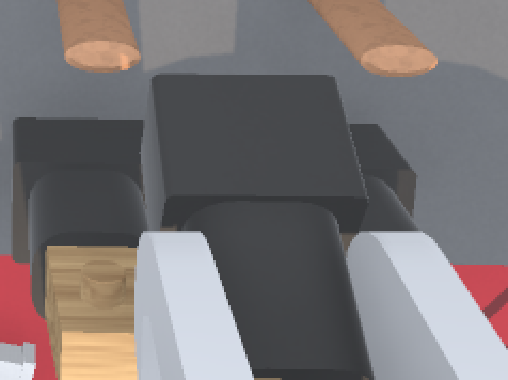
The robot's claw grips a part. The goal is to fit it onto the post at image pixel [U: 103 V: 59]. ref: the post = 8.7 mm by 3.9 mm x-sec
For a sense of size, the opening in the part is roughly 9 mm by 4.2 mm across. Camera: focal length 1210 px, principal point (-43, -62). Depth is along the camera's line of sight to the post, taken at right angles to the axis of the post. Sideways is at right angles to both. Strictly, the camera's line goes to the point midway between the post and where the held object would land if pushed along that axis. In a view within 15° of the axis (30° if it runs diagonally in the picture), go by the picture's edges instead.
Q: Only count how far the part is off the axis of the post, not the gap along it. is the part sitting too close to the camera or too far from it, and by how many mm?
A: too far from the camera, 9.5 mm
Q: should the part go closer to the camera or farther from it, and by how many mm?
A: closer to the camera, 9.5 mm
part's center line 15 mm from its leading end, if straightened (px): (262, 175)
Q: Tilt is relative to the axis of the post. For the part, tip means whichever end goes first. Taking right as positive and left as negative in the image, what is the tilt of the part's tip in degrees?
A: 9°
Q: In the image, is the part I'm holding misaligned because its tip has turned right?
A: Yes
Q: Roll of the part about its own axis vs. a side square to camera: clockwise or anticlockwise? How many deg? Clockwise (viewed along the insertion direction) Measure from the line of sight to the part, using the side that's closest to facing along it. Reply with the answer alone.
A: clockwise, 14 degrees
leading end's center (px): (234, 116)
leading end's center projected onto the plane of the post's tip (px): (226, 99)
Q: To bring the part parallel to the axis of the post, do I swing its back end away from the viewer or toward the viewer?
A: toward
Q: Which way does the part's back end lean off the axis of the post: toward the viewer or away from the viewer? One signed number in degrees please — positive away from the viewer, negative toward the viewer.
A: 28
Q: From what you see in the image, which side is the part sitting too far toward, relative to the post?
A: The right
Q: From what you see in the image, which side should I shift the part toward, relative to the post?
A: The left
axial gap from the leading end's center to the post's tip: 4.9 mm
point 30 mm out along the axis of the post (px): (129, 173)
